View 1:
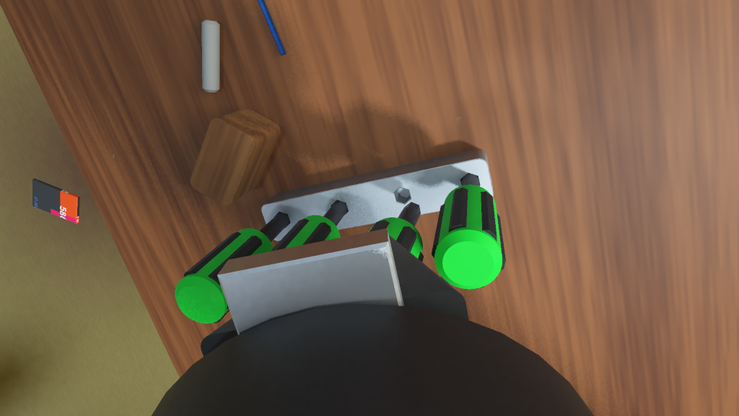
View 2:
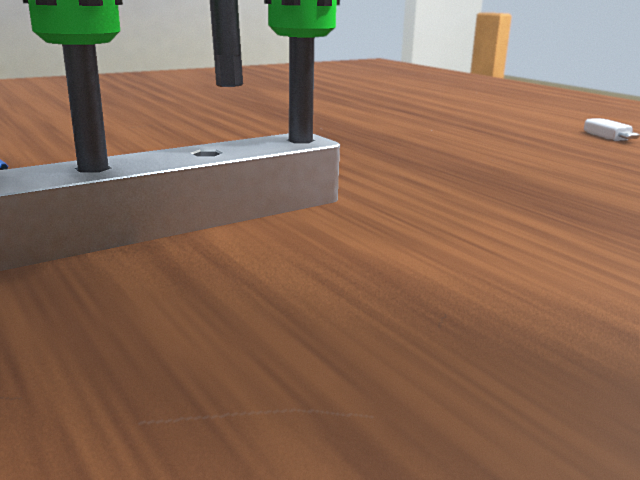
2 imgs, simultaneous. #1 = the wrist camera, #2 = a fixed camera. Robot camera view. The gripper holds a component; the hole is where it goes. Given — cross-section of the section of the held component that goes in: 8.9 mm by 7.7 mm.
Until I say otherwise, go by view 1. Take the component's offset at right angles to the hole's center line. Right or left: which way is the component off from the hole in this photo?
It's off to the right.

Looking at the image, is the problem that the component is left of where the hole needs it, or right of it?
It's right of it.

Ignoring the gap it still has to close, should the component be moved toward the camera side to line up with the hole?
No

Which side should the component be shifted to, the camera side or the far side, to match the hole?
The far side, 3.4 mm.

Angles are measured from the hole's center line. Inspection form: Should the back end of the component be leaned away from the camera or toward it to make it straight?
The back end should be leaned 3.9° away from the camera.

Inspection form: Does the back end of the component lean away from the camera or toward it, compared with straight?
The back end leans 3.9° toward the camera.

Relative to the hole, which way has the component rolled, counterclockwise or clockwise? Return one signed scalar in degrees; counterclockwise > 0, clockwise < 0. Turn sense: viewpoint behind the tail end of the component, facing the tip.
-3.4

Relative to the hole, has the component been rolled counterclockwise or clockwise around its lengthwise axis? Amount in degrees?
3.4° clockwise

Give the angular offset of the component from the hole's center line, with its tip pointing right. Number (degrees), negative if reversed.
+2.9

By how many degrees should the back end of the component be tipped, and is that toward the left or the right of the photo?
2.9°, toward the right.
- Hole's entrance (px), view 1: (402, 196)
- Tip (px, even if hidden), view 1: (412, 209)
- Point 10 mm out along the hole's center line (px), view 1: (399, 202)
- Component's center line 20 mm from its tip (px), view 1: (406, 221)
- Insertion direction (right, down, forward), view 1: [0.21, -0.35, 0.91]
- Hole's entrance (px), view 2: (206, 152)
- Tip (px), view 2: (229, 86)
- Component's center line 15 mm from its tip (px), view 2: (226, 38)
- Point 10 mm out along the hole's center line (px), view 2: (205, 123)
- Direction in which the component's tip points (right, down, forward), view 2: [0.03, 0.95, 0.32]
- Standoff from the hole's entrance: 21.7 mm
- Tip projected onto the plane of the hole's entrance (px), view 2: (231, 150)
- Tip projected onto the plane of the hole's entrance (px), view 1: (417, 195)

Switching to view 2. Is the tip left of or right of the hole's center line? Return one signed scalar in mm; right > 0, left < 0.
+8.3

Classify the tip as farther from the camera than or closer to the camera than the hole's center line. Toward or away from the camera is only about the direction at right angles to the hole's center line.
Farther
